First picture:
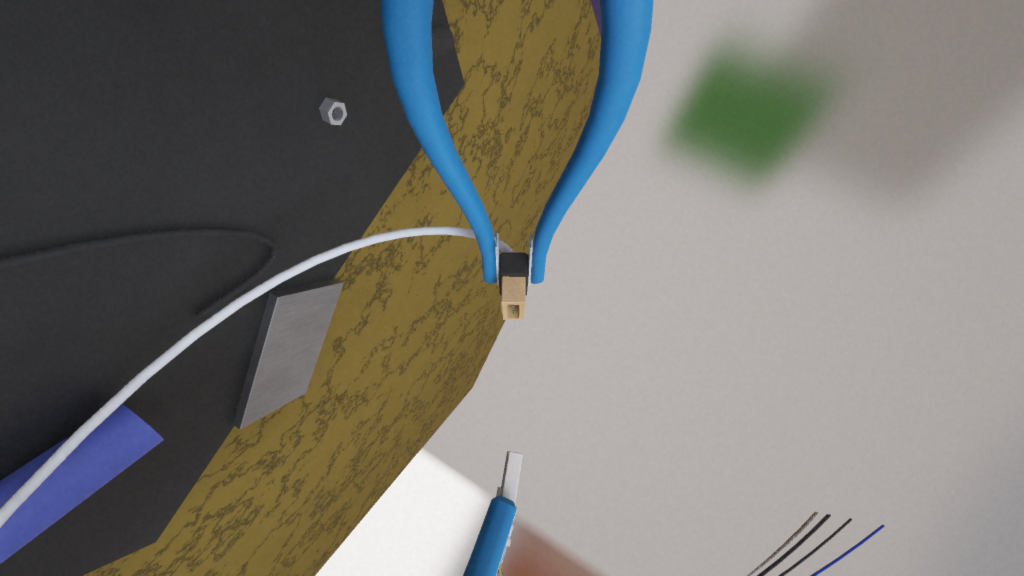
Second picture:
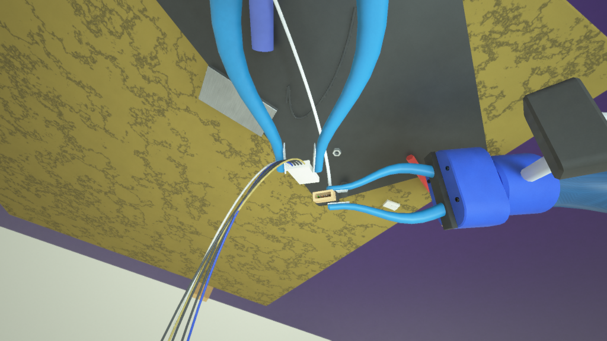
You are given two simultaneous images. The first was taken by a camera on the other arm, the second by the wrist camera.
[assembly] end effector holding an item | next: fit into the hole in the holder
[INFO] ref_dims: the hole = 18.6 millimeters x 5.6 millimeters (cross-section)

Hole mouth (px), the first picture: (513, 312)
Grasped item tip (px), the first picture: (514, 452)
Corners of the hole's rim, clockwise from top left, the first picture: (506, 304), (519, 304), (519, 318), (507, 318)
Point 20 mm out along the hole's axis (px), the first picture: (512, 355)
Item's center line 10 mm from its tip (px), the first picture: (509, 481)
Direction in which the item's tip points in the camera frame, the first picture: [0.18, -0.90, 0.40]
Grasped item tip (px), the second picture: (309, 180)
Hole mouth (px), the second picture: (322, 195)
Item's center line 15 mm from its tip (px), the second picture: (303, 172)
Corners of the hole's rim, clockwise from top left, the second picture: (314, 193), (330, 191), (331, 196), (314, 198)
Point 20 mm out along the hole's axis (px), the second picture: (317, 190)
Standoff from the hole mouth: 57.9 mm
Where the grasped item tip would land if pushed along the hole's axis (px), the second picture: (327, 195)
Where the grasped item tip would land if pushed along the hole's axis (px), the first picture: (515, 308)

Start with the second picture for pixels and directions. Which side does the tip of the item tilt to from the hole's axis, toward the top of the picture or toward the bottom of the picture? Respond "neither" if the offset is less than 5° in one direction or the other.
Down

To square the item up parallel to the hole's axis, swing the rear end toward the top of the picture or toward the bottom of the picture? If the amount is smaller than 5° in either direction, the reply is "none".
Down

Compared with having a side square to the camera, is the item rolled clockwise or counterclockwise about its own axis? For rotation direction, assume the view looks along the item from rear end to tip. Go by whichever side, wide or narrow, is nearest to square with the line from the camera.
Clockwise

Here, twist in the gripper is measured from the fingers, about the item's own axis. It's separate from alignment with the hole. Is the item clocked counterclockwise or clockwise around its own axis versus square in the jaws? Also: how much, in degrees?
4° clockwise
